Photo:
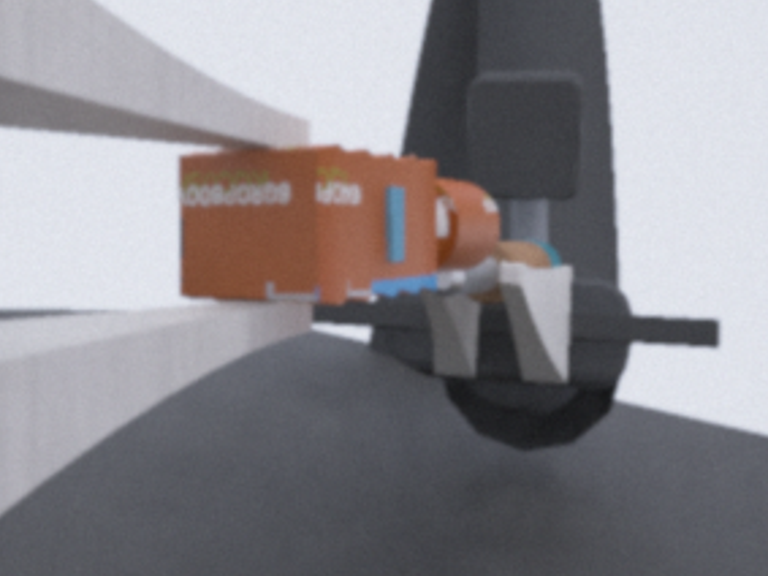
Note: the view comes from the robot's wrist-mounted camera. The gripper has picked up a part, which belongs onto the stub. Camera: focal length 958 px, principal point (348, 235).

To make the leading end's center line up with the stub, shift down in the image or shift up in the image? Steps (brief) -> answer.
Leading end at (457, 226), stub at (442, 277)
Gap along the axis ≈ 3.5 mm
Pushed straight on, it lands at (462, 227)
Its miss has a component of 49.8 px up in the image
Scale that way ≈ 4.62 px/mm
Offset = 49.8 / 4.62 = 10.8 mm
Answer: Down

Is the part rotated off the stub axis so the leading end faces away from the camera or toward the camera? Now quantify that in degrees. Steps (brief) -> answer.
If it were straight, the part would be seen about 19° from end-on
It's seen about 20° from end-on
Its tail end leans 20 - 19 = 1° away from the camera, so its leading end points toward the camera
Answer: 1° toward

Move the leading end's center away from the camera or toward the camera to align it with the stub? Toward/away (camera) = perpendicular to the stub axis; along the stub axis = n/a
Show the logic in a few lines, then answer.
Leading end at (457, 226), stub at (442, 277)
Gap along the axis ≈ 3.5 mm
Pushed straight on, it lands at (462, 227)
Its miss has a component of 22.2 px toward the camera
Scale that way ≈ 4.38 px/mm
Offset = 22.2 / 4.38 = 5.1 mm
Answer: Away

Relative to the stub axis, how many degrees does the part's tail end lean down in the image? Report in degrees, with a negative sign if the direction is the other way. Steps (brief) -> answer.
Leading end at (457, 226)
50 mm back along its center line: (352, 225)
If it were straight, that would be at (358, 222)
The difference has a component of 2.6 px down in the image
At about 6.04 px/mm, that's 2.6 / 6.04 = 0.4 mm
Its tail end leans asin(0.4 / 50) = 0° that way
Answer: 0
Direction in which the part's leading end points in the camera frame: [0.45, 0.00, 0.89]
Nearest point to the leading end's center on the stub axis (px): (436, 278)
